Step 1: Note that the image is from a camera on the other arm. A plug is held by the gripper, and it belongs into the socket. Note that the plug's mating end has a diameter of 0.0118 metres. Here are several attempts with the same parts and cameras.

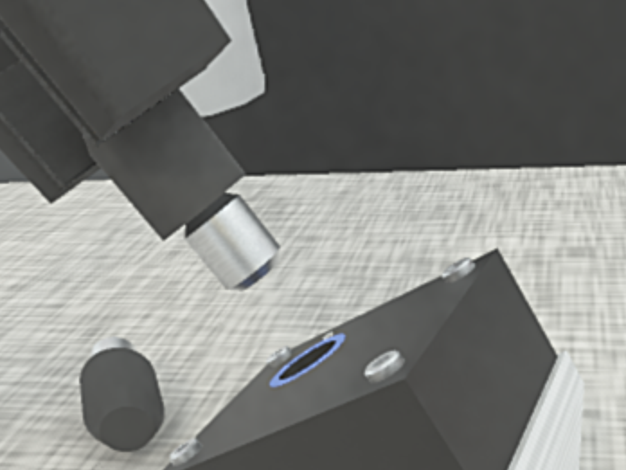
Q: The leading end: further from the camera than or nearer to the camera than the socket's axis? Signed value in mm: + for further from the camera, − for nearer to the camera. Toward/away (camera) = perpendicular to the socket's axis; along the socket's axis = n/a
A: +0.7
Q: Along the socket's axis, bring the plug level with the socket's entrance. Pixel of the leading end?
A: (313, 355)

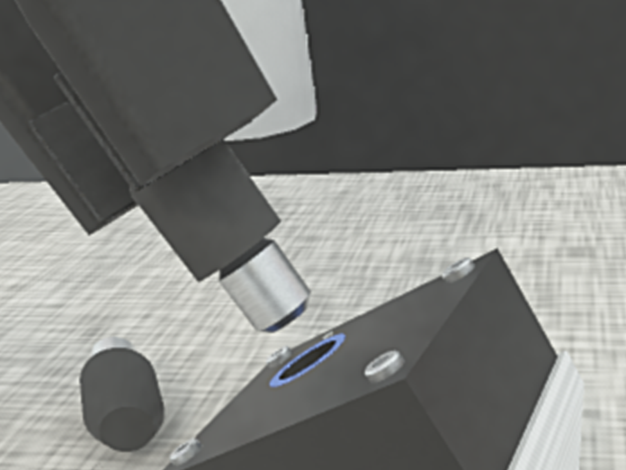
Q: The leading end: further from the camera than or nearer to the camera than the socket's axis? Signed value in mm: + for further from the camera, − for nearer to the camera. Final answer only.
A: +1.0
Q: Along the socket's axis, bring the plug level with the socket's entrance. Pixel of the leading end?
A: (313, 354)

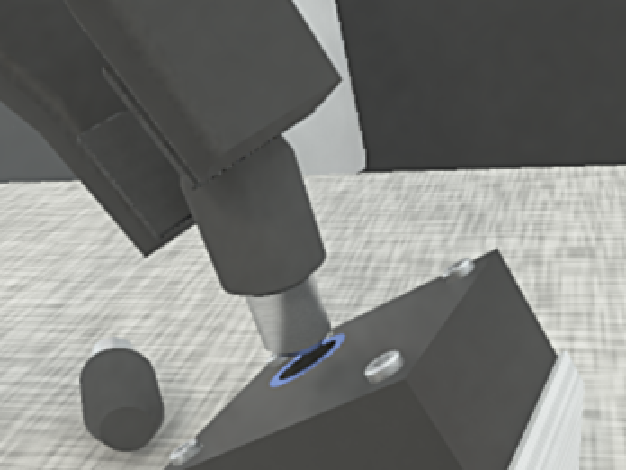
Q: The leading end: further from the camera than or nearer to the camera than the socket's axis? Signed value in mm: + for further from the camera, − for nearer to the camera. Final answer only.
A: -4.7
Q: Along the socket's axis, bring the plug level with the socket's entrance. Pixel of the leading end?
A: (313, 362)

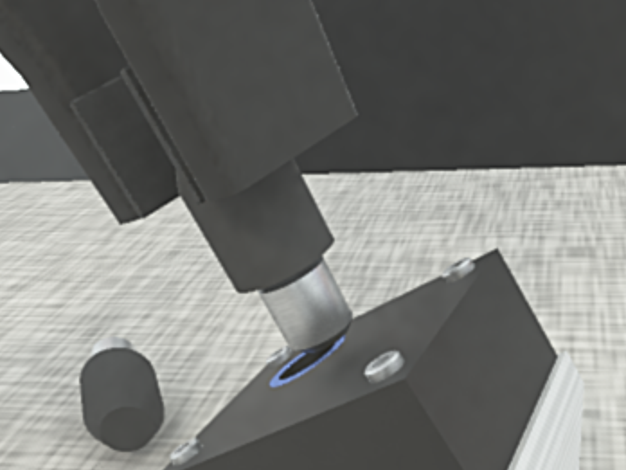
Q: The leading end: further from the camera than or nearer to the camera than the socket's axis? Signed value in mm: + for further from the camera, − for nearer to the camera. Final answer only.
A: -8.8
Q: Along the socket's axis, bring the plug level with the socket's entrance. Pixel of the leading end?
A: (335, 353)

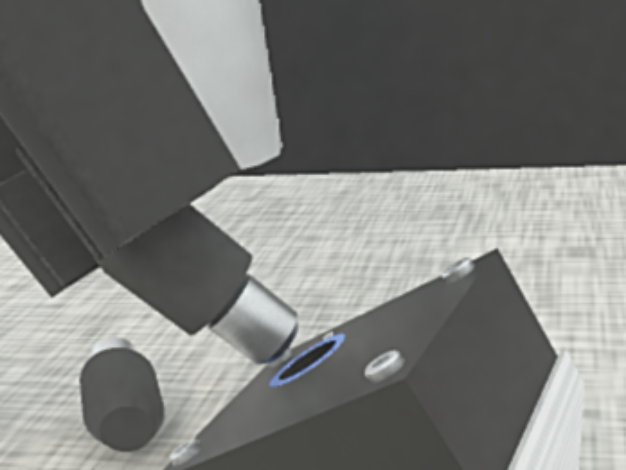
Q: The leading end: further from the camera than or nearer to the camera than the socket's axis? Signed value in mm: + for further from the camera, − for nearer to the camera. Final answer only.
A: +3.4
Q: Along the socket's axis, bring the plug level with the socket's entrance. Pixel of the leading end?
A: (296, 363)
